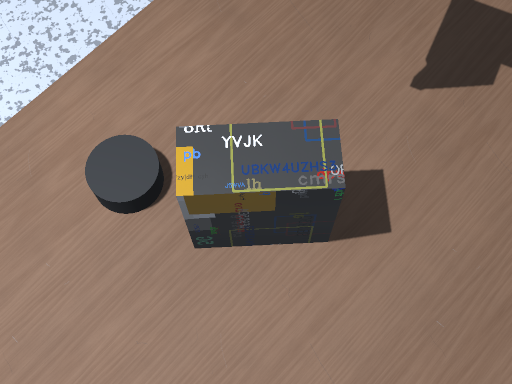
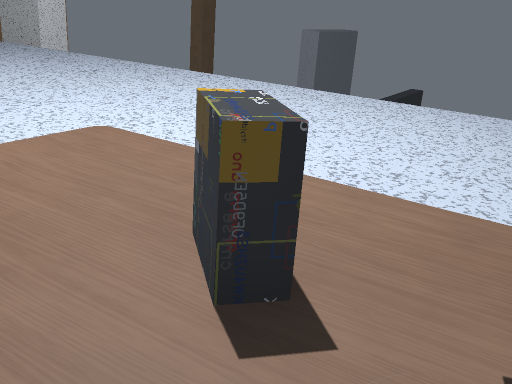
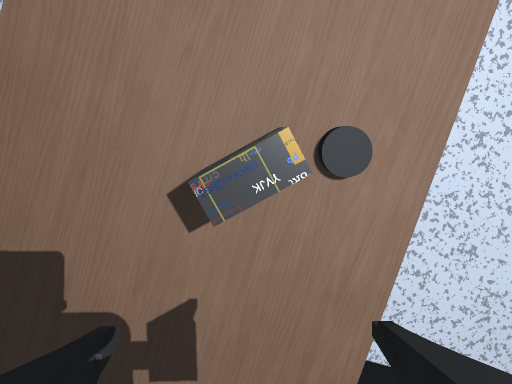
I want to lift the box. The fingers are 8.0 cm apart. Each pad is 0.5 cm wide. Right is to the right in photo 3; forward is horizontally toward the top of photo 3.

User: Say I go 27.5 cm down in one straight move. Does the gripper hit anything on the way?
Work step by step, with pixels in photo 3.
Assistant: Path of the gripper's tip: [247, 330] to [245, 194]
Height above the table: 28.3 cm to 0.8 cm
After 26.6 cm, the body of the gripper hits the box at [258, 202].
Answer: Yes.
